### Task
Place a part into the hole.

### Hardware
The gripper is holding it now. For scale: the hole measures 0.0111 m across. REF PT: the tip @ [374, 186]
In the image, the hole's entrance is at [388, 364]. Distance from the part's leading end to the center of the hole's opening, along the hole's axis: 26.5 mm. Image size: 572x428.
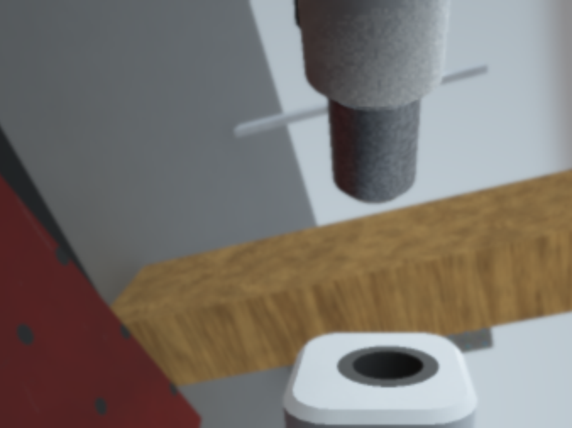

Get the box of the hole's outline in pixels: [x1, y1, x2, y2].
[352, 351, 423, 379]
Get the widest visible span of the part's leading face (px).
57
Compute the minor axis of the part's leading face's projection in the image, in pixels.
35
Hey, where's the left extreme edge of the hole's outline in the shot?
[352, 364]
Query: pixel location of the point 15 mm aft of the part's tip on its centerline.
[374, 60]
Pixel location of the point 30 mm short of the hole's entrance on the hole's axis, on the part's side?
[389, 154]
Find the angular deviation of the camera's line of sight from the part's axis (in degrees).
55
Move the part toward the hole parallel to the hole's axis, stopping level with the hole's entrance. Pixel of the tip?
[375, 375]
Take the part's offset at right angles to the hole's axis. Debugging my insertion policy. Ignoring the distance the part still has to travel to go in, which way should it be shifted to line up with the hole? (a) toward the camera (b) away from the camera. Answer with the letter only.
b
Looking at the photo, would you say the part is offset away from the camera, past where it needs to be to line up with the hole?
No
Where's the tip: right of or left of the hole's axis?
Left
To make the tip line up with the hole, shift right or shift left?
Right
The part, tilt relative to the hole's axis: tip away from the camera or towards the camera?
Away
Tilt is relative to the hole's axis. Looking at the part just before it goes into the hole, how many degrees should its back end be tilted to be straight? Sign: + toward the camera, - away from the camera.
-28°
